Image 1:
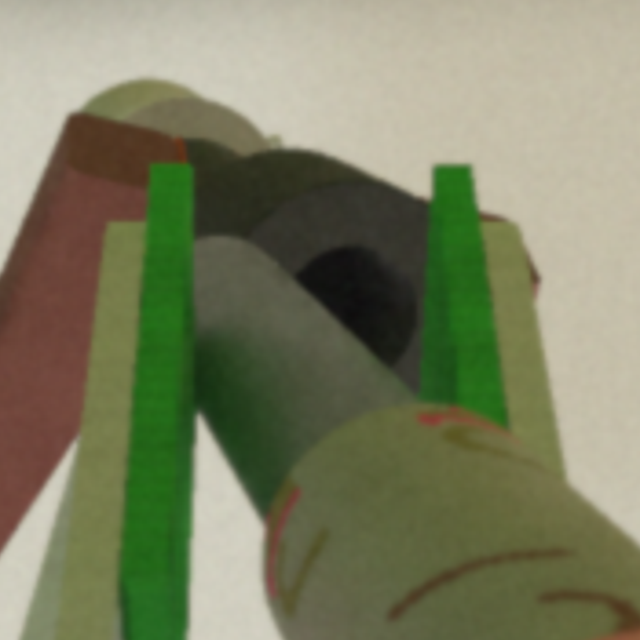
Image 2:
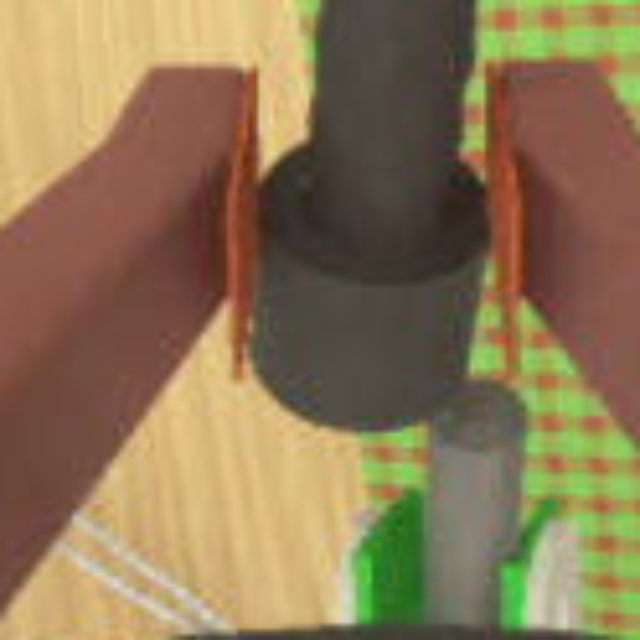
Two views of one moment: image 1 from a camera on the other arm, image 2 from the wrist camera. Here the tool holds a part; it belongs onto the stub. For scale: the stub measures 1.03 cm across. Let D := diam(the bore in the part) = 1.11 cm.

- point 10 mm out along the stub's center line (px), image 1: (197, 279)
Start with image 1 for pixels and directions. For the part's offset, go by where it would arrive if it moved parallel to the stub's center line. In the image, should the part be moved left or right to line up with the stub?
Left
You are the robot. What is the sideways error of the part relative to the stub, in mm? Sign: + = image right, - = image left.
+11.4 mm
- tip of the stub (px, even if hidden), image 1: (214, 301)
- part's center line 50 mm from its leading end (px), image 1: (206, 214)
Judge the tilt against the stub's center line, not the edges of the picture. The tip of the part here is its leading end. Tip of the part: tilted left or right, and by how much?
Right by 5°
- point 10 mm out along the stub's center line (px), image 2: (481, 329)
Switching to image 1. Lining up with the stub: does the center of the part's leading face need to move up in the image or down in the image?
up
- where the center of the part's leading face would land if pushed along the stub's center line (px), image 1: (367, 331)
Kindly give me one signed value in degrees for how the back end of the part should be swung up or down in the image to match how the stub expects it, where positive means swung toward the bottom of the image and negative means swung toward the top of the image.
+2°
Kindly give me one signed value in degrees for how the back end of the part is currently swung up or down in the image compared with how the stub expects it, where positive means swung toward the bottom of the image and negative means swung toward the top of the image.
-2°
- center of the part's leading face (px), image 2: (358, 353)
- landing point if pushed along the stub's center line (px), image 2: (359, 399)
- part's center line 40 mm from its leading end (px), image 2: (398, 17)
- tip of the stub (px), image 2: (478, 400)
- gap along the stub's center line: 6.6 mm
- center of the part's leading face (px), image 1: (349, 315)
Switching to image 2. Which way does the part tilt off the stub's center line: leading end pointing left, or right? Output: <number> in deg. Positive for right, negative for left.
-5
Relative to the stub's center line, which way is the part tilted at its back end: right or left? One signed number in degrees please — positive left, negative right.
-5
